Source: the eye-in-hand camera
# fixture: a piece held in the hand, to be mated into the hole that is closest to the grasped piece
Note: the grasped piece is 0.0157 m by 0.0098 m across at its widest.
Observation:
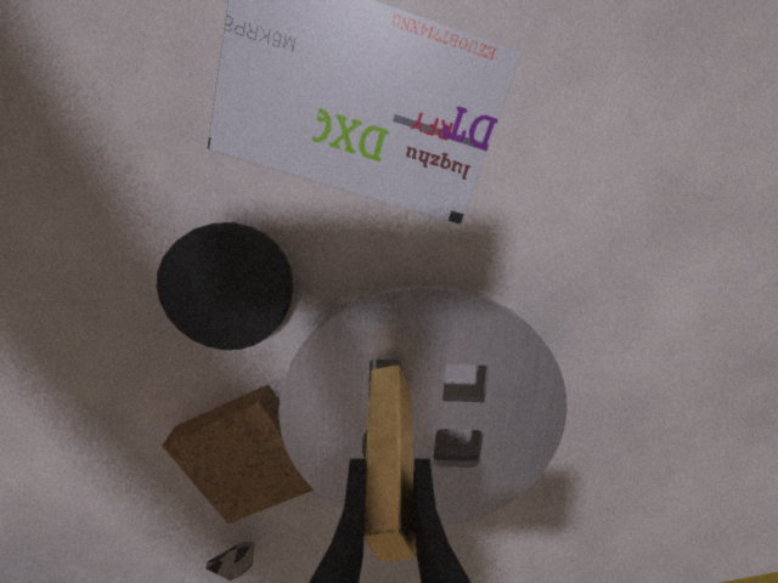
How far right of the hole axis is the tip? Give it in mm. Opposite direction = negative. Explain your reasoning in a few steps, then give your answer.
Tip at [391, 382], hole at [384, 380]
Gap along the axis ≈ 2.5 mm
Pushed straight in, it lands at [391, 378]
Its miss has a component of 6.7 px right
Scale that way ≈ 2.97 px/mm
Offset = 6.7 / 2.97 = 2.3 mm
Answer: 2.3
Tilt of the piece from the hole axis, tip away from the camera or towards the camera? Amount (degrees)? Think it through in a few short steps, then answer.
If it were straight, the piece would be seen about 32° from end-on
It's seen about 49° from end-on
Its rear end leans 49 - 32 = 17° away from the camera, so its tip points towards the camera
Answer: Towards, 17°
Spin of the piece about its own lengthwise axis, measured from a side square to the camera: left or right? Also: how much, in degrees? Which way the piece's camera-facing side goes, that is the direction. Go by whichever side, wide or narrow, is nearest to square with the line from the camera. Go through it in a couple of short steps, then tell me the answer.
Across its tip, its midline runs from [378, 384] to [404, 379]
Square to the camera, that would run from [378, 381] to [404, 382]
So it's rolled about 17° left
Answer: Left, 17°
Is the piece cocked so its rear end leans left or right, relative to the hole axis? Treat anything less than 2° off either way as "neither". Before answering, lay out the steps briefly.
Tip at [391, 382]
50 mm back along its center line: [389, 540]
If it were straight, that would be at [392, 502]
The difference has a component of 1.8 px left
At about 4.27 px/mm, that's 1.8 / 4.27 = 0.4 mm
Its rear end leans asin(0.4 / 50) = 0° that way
Answer: neither
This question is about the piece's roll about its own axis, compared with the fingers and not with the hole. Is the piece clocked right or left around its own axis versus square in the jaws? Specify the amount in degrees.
Left, 16°
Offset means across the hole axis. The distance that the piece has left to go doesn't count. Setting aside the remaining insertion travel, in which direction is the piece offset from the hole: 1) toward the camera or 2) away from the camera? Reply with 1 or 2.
1
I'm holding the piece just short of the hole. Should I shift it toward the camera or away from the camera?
I should shift it away from the camera.
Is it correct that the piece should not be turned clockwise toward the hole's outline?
No
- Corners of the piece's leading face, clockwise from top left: [372, 369], [398, 364], [410, 393], [385, 398]
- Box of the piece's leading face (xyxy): [372, 364, 410, 398]
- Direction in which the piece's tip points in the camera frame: [0.01, -0.61, 0.79]
